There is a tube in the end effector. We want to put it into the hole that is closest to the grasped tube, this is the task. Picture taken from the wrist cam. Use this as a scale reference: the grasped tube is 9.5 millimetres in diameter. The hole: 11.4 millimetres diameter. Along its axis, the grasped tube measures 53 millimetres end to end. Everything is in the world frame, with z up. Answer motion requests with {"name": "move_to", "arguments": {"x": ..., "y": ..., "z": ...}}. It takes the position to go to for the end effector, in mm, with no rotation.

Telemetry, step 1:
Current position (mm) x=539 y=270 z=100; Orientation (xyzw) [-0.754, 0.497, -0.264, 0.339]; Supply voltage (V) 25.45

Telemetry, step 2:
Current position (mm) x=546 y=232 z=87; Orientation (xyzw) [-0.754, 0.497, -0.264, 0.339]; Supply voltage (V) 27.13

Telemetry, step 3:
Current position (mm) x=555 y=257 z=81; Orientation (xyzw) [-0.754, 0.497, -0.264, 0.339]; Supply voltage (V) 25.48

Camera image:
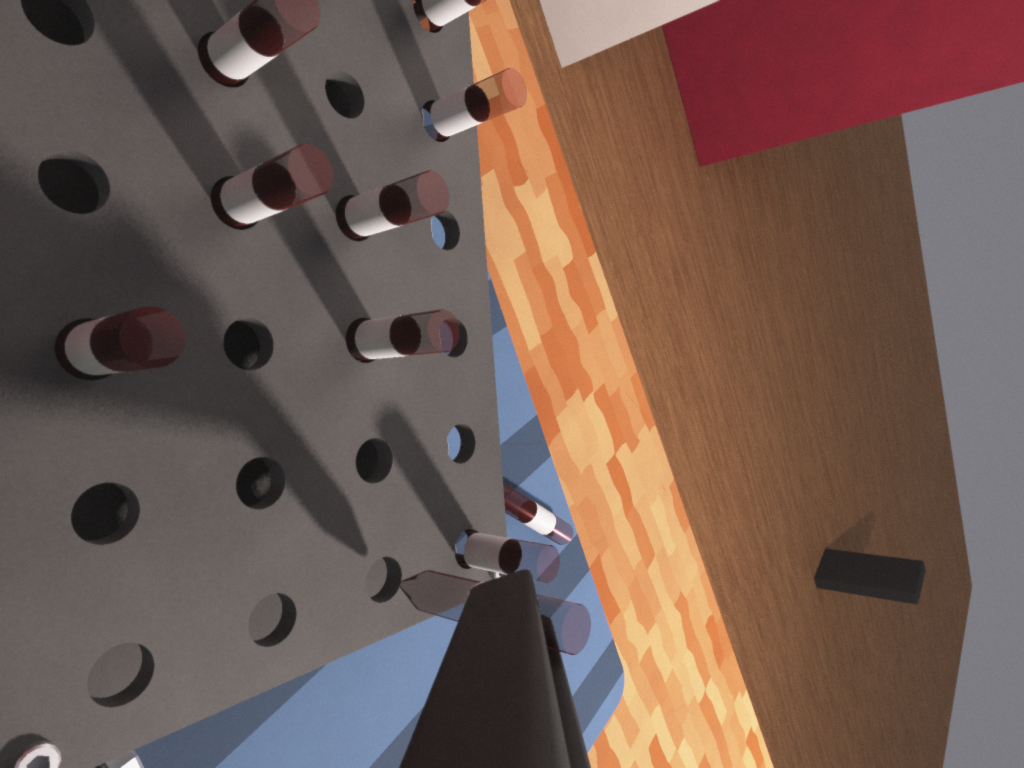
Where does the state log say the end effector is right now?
x=555 y=257 z=81

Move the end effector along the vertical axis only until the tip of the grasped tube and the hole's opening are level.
{"name": "move_to", "arguments": {"x": 555, "y": 257, "z": 74}}

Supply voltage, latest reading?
25.48 V

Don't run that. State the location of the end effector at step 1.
x=539 y=270 z=100
